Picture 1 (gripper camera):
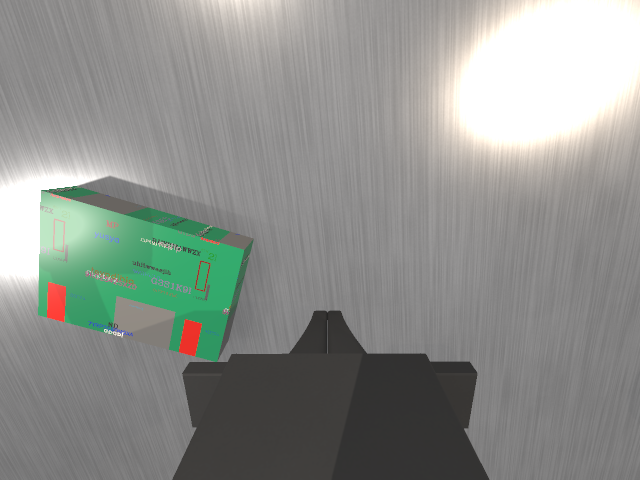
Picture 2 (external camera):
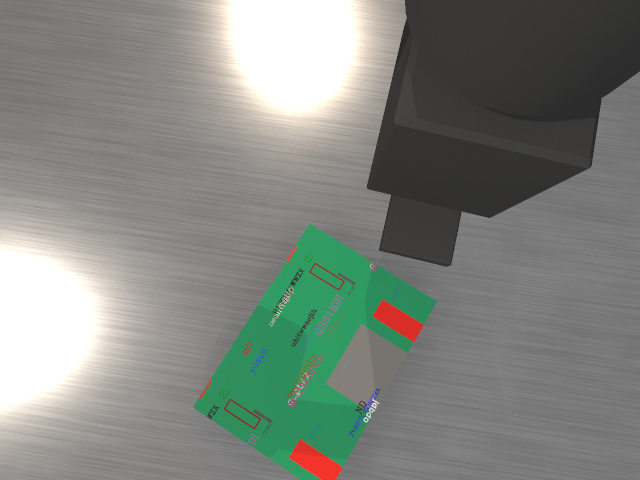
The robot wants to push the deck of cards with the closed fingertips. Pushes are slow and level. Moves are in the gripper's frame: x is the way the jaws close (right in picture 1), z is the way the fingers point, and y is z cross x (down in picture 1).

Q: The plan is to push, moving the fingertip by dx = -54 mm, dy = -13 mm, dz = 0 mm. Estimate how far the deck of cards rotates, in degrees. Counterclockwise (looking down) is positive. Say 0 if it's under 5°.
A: 0

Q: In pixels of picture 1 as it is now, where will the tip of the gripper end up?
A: [216, 290]

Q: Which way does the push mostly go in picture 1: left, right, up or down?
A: left

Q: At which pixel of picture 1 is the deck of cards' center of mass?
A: [148, 276]
